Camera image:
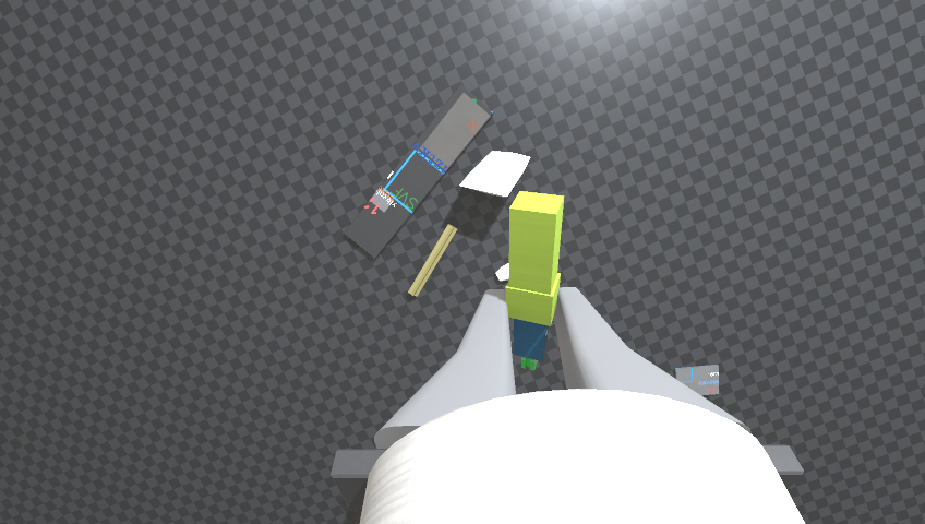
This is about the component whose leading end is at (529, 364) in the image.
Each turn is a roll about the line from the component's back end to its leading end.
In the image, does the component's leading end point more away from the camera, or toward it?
away
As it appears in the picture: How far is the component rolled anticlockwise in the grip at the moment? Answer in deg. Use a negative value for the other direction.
-20
